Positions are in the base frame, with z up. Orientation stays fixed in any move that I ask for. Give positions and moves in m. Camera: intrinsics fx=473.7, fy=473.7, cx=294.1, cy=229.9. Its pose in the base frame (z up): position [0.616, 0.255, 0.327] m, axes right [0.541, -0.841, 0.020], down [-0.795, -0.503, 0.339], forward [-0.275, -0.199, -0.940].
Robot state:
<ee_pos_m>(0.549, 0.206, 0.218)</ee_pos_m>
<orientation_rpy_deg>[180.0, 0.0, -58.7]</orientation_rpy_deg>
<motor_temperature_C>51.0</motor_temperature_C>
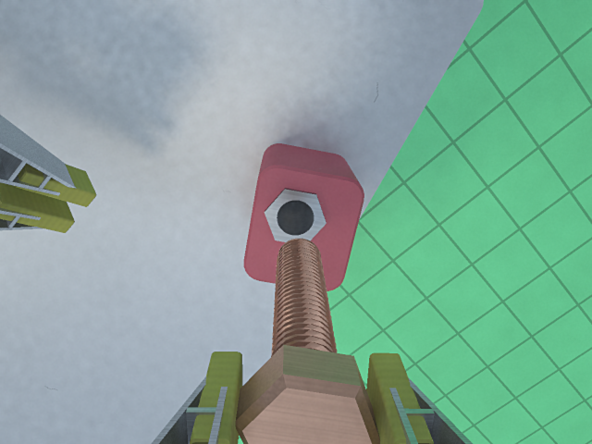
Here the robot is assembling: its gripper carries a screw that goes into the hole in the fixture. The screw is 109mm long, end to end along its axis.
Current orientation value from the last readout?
[180.0, 0.0, -58.7]
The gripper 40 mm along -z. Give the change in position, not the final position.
(0.000, 0.000, -0.040)
